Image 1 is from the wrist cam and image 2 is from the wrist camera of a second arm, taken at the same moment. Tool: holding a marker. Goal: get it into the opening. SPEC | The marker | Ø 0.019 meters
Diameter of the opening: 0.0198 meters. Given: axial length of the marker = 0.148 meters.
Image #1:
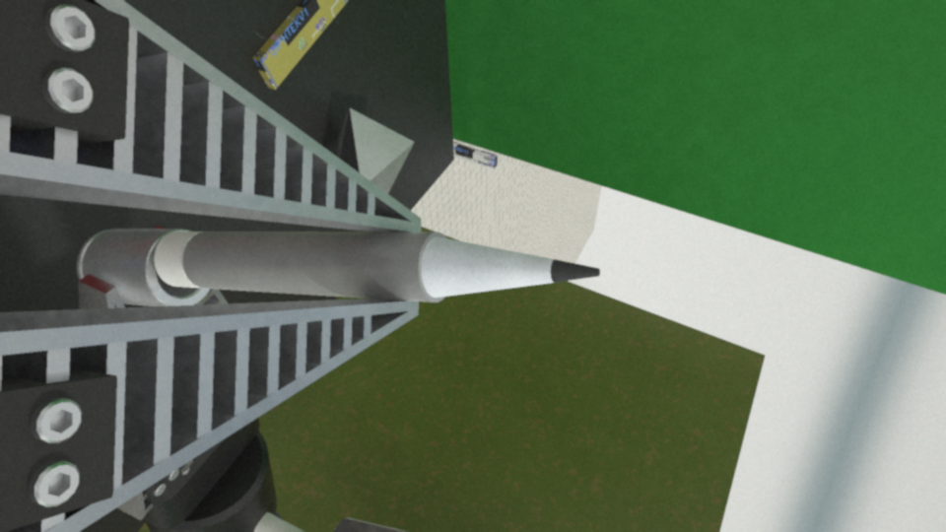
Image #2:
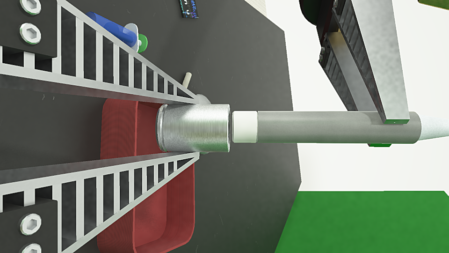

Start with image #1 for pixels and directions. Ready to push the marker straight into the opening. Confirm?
No. Shift the marker 0.34 cm down in the image and 0.37 cm away from the camera. Then push it straight in.
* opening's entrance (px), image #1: (183, 268)
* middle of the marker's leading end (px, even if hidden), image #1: (177, 259)
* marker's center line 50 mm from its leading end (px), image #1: (286, 262)
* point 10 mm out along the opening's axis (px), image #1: (202, 269)
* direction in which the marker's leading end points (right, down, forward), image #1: [-0.89, -0.03, 0.45]
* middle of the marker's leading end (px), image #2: (232, 126)
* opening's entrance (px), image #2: (229, 128)
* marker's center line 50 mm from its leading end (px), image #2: (317, 127)
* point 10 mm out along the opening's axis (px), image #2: (246, 128)
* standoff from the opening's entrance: 0.18 cm
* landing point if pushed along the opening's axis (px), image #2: (229, 126)
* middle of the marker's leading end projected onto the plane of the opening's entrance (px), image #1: (174, 258)
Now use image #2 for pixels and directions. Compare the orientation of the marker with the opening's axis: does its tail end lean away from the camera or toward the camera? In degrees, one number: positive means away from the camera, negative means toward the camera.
0
